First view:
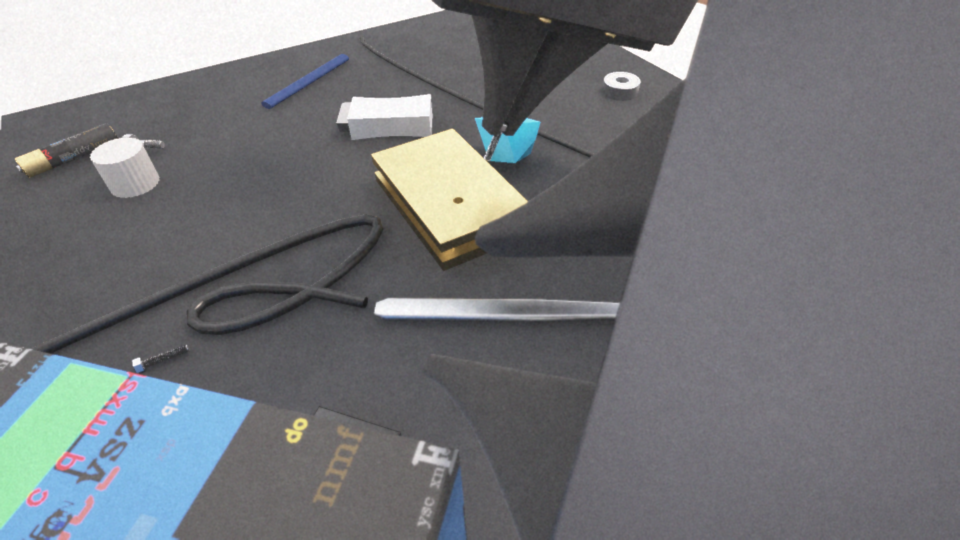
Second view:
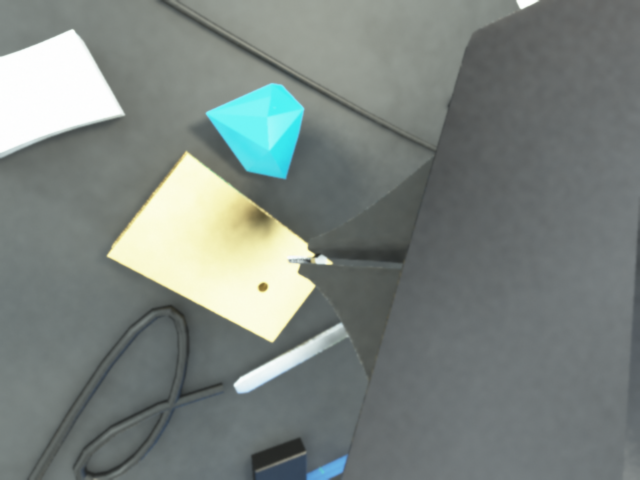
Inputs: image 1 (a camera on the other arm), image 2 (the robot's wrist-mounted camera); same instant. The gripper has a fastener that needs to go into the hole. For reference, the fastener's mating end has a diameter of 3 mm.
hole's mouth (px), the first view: (458, 200)
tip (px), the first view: (487, 159)
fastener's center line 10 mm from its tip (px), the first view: (496, 138)
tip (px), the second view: (290, 259)
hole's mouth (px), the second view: (263, 287)
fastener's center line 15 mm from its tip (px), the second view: (317, 261)
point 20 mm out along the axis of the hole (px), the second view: (277, 310)
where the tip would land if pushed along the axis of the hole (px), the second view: (280, 249)
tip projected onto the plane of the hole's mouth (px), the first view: (487, 183)
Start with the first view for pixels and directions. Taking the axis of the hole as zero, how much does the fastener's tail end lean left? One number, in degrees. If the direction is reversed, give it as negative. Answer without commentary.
-22
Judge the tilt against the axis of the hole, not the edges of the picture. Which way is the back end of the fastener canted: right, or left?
It's canted right.
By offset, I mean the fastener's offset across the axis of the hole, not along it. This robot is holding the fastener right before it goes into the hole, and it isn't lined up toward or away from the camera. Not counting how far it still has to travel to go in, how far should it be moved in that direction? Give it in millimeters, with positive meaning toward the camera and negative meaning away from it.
+11 mm
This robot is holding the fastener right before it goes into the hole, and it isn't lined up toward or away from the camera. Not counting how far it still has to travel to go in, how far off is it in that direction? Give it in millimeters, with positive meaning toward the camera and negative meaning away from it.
-11 mm
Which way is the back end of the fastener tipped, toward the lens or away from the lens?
Away from the lens
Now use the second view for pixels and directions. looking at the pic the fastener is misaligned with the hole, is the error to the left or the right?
to the right
